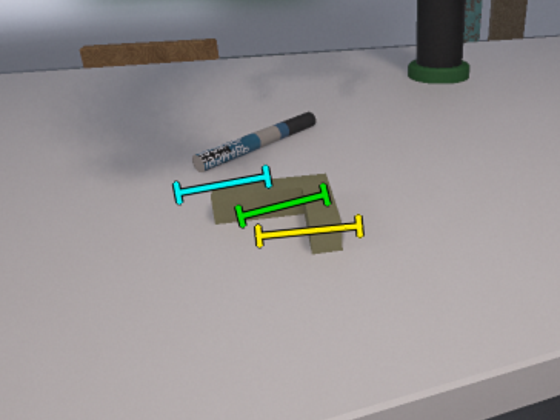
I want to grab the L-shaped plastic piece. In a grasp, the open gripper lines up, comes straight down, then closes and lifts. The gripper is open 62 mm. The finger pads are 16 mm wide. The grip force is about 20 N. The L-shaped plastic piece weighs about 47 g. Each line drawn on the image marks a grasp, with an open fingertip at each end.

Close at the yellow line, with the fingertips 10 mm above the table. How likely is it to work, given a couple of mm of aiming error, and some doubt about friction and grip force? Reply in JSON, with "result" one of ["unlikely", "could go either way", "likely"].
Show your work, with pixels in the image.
Open fingertips: [258, 236] and [359, 226]
Way in: clear.
The fingers overlap it by 11 mm from their tips.
Width at the pads: 19 mm
Once gripped, the pads press on it head-on.
Weight: about 47 g
Center of mass: [290, 205], 41 mm horizontally from the middle of where it's gripped
The pads can hold that.
Answer: {"result": "likely"}
